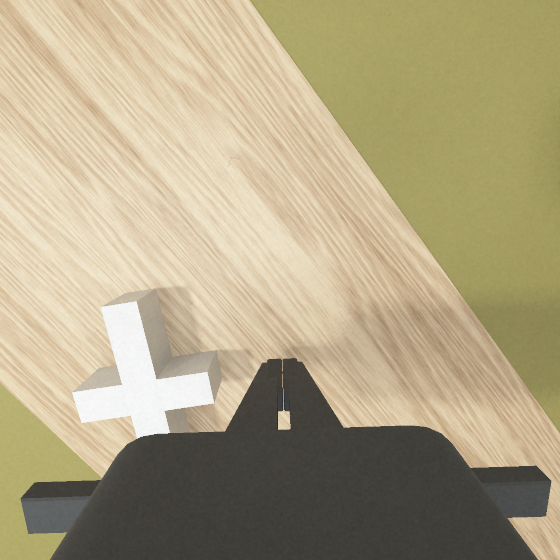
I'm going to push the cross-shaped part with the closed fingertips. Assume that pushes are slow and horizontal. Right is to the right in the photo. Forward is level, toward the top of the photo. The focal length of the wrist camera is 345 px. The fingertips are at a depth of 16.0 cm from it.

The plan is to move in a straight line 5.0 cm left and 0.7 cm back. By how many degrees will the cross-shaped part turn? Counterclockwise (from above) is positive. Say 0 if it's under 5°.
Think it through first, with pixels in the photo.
The push goes from (282, 366) to (175, 380).
In the photo, it goes mostly left.
The center of mass is at (152, 384).
The push's line passes through the center of mass.
Pushing left, through the center of mass, slides it with almost no turn.
Answer: 0

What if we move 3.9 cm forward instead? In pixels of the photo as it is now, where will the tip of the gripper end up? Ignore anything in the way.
(282, 284)

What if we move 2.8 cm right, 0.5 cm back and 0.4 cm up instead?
(344, 380)
